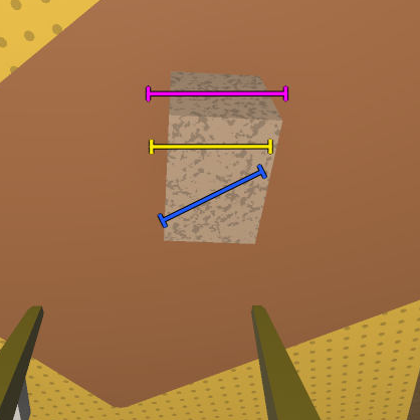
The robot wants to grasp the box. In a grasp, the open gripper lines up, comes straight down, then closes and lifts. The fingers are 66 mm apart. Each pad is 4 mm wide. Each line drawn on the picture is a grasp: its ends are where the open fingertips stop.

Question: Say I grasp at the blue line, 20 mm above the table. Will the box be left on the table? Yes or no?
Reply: Yes
